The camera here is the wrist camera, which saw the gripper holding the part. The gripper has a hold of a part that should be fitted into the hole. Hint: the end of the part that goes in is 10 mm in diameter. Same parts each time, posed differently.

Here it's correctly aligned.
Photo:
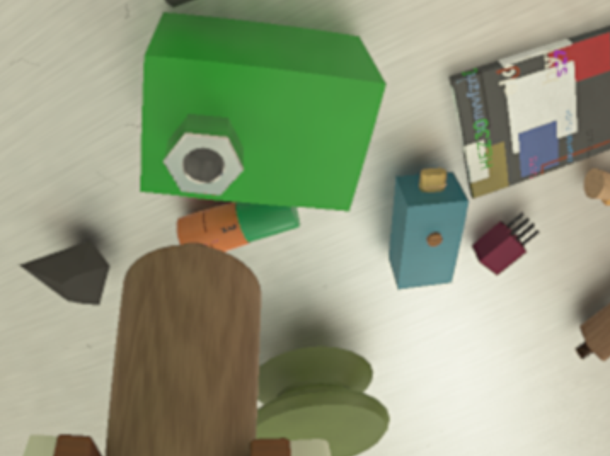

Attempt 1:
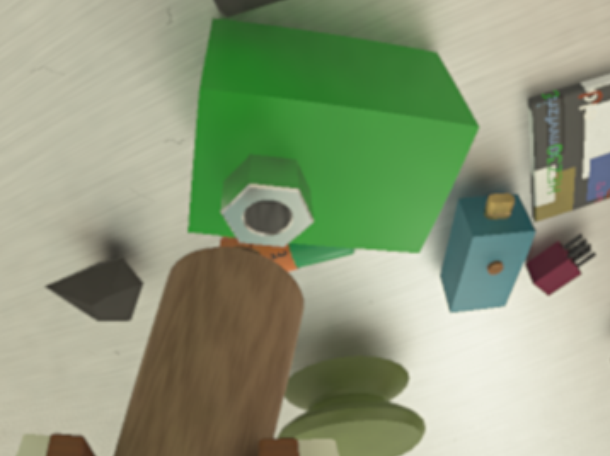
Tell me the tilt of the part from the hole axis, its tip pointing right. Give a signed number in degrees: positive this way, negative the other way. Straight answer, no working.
9
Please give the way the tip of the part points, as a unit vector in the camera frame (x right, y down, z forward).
[0.16, -0.56, 0.81]
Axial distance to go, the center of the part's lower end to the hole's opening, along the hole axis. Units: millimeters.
12.5 mm
